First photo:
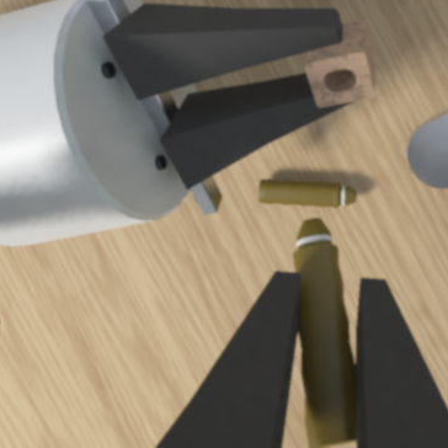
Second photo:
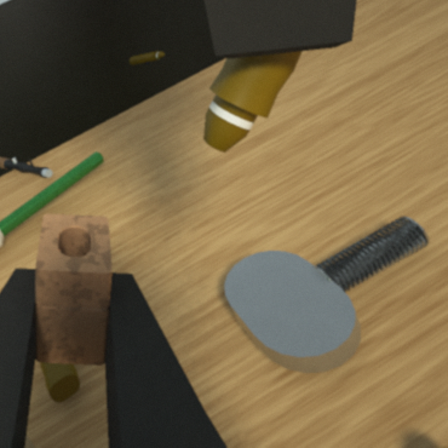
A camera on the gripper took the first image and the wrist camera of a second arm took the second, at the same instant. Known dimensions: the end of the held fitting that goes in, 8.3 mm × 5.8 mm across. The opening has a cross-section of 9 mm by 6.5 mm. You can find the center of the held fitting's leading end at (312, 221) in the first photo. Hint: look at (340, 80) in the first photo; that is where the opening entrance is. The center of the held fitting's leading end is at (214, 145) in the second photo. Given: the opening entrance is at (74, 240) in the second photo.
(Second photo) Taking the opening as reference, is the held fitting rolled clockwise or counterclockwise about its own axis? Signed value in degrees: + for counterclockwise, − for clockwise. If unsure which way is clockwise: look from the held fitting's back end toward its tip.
-5
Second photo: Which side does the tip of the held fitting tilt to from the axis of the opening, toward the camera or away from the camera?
toward
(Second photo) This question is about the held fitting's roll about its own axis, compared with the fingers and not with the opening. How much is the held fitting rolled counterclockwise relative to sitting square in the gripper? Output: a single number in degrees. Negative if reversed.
11
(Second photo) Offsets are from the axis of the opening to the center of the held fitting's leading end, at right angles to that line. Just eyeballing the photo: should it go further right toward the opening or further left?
It should go further left.
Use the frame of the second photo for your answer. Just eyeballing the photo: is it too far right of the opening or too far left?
It's too far right.
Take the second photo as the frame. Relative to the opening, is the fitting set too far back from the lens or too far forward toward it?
Too far forward toward the lens, 7.4 mm.
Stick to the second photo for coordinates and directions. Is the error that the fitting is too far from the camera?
No
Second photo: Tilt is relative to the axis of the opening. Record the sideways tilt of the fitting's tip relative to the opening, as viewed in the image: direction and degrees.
Left, 20°
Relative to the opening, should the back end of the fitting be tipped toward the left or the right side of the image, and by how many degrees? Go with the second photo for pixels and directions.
Toward the left side, 20 degrees
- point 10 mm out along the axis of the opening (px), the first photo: (338, 100)
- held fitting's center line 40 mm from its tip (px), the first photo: (335, 434)
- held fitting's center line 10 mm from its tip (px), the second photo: (245, 87)
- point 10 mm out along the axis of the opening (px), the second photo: (76, 198)
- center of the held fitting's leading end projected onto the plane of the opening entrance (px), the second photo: (192, 287)
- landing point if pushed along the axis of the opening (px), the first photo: (322, 148)
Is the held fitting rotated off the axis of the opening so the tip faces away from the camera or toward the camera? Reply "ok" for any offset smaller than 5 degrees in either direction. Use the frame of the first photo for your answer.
toward
